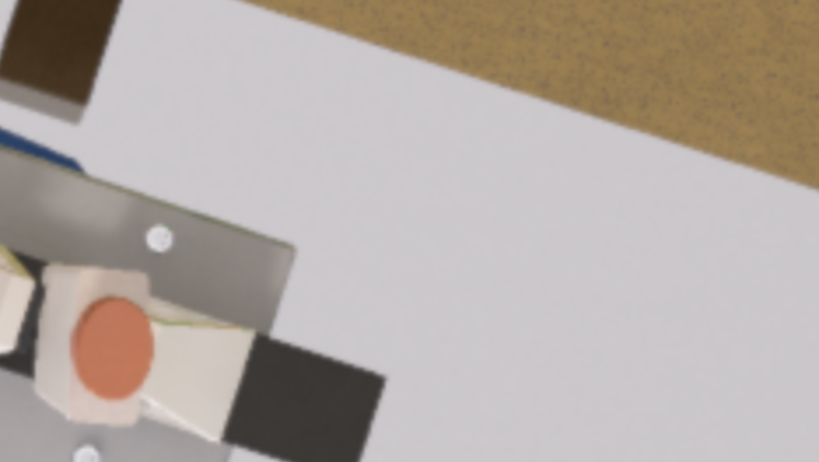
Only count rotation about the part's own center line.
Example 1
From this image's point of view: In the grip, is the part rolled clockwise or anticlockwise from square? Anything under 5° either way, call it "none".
Anticlockwise
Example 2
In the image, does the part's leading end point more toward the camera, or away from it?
Toward
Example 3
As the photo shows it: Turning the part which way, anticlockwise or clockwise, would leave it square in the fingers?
Clockwise
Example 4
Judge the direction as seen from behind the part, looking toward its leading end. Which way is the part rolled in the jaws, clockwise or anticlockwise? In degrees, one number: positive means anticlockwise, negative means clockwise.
-14
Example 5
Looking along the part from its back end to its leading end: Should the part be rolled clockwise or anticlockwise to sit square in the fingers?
Anticlockwise
